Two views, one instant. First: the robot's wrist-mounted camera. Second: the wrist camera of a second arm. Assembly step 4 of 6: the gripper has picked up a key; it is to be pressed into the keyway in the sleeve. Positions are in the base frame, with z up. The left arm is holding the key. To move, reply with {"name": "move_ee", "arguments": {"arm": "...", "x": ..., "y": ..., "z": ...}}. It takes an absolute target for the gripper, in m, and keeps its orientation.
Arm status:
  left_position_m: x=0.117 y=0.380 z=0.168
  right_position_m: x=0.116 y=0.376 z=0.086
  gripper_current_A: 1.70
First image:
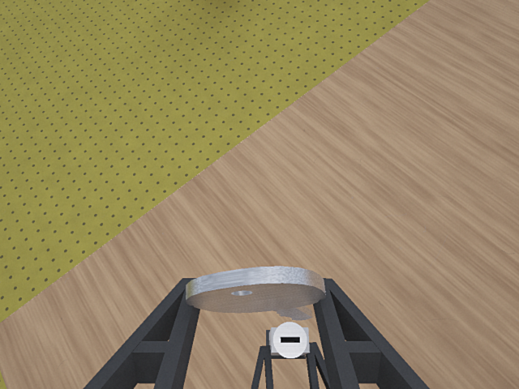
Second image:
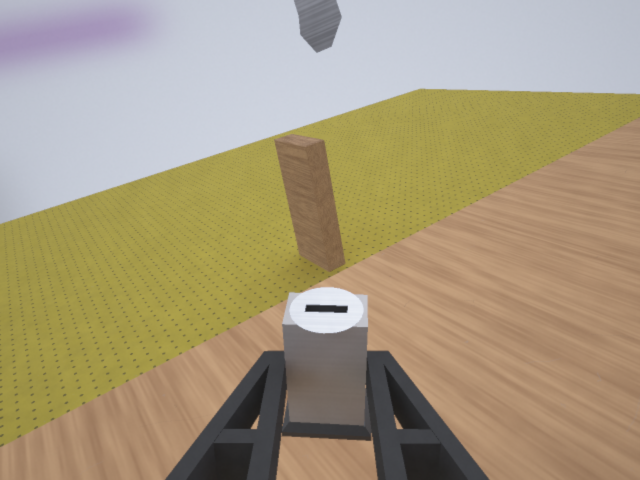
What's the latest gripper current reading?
1.70 A
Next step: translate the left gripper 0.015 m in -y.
{"name": "move_ee", "arguments": {"arm": "left", "x": 0.117, "y": 0.365, "z": 0.168}}
